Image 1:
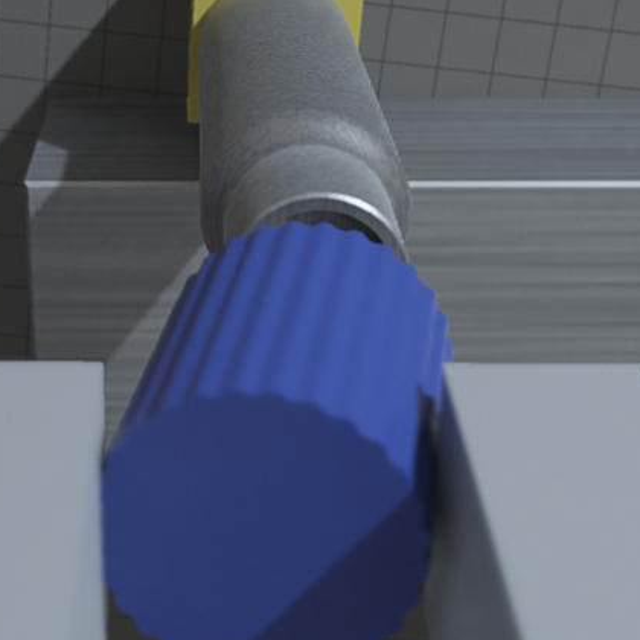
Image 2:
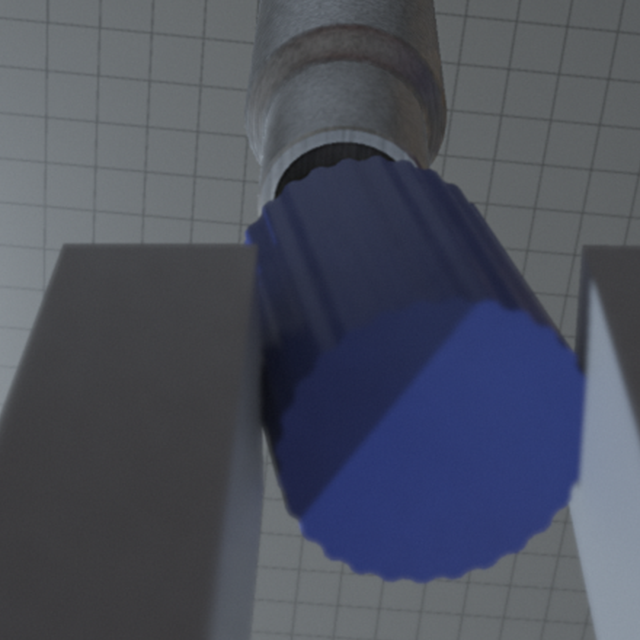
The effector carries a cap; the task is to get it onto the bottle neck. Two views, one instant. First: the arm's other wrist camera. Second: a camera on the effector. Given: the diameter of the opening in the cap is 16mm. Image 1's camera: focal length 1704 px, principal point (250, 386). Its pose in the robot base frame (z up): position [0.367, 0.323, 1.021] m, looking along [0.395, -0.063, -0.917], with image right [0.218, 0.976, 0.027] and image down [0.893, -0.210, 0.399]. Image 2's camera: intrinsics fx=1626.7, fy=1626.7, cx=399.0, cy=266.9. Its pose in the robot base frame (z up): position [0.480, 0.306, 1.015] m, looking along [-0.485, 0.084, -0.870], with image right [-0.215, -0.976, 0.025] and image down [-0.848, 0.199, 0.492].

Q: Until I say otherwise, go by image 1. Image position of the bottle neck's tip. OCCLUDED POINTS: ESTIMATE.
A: (318, 283)

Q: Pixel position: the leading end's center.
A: (309, 354)

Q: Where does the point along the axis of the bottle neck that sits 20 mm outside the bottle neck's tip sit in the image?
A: (336, 377)

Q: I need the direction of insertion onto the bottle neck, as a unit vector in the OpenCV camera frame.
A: [-0.03, -0.40, 0.92]

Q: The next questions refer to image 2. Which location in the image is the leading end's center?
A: (364, 283)

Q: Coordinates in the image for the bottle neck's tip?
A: (345, 207)

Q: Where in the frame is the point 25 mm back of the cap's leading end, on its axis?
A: (435, 439)

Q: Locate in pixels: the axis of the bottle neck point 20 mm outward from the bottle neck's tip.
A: (344, 325)

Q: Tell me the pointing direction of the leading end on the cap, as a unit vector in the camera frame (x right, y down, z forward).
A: [-0.21, -0.41, 0.89]

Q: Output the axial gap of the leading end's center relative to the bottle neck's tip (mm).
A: 14 mm

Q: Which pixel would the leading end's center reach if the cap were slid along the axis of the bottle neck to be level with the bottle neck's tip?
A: (363, 201)

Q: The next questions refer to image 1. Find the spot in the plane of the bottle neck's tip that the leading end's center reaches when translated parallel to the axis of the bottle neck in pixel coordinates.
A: (299, 288)

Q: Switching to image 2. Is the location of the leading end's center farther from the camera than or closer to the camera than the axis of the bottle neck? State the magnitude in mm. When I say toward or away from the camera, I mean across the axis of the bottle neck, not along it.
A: closer, 1 mm

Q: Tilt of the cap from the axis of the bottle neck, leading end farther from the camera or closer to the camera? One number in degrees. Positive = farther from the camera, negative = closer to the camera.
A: 5.0

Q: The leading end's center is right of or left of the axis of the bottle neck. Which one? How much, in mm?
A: right, 2 mm
